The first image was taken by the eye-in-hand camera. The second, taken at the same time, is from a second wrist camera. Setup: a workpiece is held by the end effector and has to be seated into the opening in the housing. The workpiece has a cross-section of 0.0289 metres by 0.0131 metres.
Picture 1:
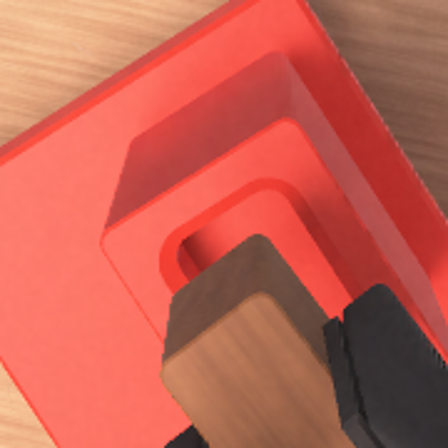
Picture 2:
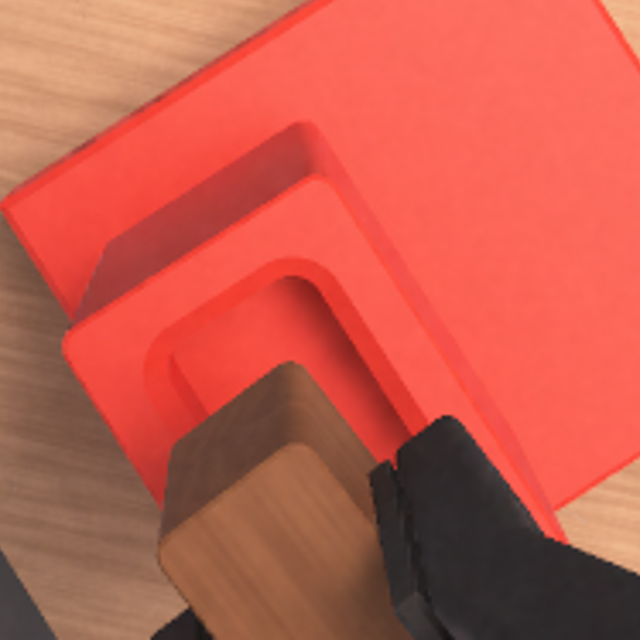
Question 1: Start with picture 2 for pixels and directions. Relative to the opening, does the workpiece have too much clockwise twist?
No.
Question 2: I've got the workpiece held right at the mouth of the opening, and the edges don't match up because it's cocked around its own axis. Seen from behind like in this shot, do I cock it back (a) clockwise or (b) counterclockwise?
a
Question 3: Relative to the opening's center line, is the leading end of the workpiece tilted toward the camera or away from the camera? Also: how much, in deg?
Toward, 2°
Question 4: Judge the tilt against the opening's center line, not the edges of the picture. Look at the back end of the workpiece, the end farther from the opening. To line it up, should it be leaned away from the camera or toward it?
Toward it
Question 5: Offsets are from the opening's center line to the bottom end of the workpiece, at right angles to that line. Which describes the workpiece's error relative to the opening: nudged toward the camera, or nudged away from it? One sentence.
It's nudged away from the camera.
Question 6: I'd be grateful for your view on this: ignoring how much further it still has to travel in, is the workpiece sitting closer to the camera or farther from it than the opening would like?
farther
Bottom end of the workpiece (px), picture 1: [293, 370]
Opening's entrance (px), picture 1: [291, 328]
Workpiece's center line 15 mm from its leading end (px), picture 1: [300, 428]
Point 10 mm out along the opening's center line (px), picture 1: [295, 362]
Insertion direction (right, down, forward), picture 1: [-0.01, -0.04, 1.00]
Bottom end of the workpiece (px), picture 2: [339, 548]
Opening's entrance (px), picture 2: [325, 467]
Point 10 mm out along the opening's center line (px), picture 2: [330, 503]
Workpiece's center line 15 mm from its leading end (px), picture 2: [349, 628]
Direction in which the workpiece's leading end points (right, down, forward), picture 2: [-0.01, 0.00, 1.00]
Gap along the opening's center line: 16.0 mm
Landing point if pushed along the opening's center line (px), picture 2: [330, 486]
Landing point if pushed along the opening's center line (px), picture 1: [287, 315]
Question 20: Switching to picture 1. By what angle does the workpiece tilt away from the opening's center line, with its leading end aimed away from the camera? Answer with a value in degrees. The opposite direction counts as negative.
2
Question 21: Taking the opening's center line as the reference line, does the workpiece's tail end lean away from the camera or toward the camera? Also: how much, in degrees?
Toward, 2°
